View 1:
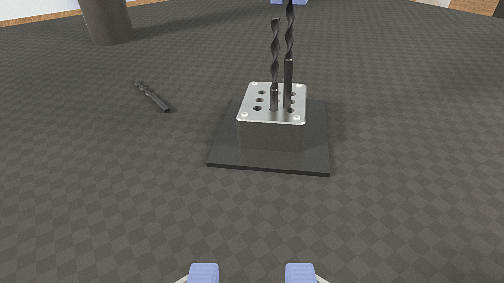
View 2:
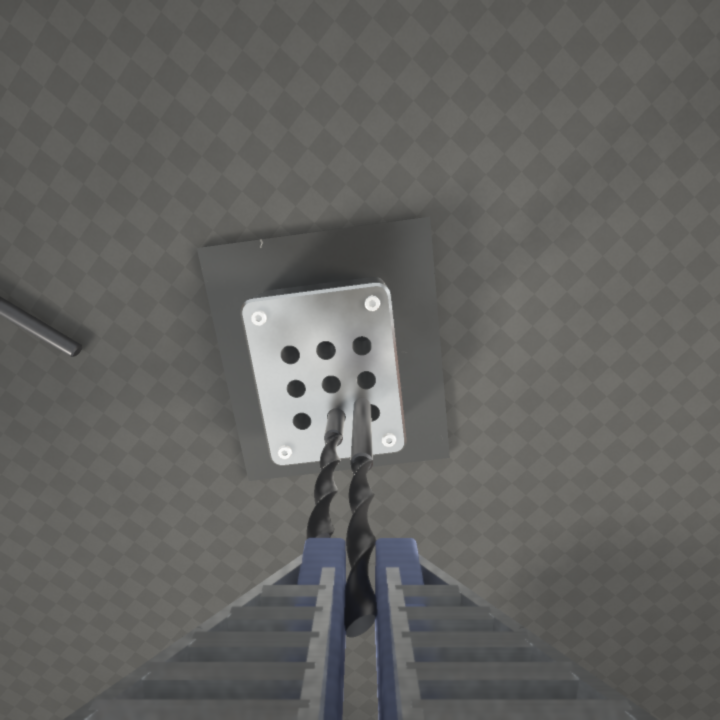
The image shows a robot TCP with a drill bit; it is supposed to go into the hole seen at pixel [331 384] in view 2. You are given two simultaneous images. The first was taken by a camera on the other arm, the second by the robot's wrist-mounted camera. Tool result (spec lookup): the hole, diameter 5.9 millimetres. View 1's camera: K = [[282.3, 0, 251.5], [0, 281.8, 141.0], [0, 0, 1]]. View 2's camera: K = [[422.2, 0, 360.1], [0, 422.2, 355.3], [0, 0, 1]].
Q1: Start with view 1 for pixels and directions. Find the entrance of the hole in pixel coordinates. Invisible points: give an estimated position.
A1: (275, 100)

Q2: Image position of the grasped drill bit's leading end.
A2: (287, 107)

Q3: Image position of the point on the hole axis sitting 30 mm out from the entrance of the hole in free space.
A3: (276, 58)

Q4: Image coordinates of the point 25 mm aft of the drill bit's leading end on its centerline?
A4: (288, 72)

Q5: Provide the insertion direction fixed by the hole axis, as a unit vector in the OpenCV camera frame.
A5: [0.03, 0.78, 0.62]

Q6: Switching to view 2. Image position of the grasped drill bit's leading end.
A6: (362, 405)

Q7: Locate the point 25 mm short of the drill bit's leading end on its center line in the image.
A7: (361, 445)

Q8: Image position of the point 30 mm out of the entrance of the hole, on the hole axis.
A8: (322, 426)

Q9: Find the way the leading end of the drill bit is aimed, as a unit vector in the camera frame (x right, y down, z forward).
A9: [0.01, -0.29, 0.96]

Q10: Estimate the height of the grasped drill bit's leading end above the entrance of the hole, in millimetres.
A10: 0.2

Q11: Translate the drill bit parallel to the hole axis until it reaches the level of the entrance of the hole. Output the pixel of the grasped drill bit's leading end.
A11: (362, 404)

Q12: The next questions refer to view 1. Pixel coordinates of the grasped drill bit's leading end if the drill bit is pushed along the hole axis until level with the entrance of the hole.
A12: (287, 107)

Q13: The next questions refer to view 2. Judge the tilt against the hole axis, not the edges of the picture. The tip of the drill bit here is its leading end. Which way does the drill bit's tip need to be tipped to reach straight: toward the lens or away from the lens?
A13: Away from the lens, by 2°.

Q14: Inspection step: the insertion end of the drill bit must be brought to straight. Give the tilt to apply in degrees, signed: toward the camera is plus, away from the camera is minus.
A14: -2°

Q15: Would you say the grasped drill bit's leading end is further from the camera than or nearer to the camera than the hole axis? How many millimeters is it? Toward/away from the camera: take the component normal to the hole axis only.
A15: 5.7 mm further

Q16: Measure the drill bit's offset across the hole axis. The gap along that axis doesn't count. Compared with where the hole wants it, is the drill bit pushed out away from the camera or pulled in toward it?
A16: Pushed out

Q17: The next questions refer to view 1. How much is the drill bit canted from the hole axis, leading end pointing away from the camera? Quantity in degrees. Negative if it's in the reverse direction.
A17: 1
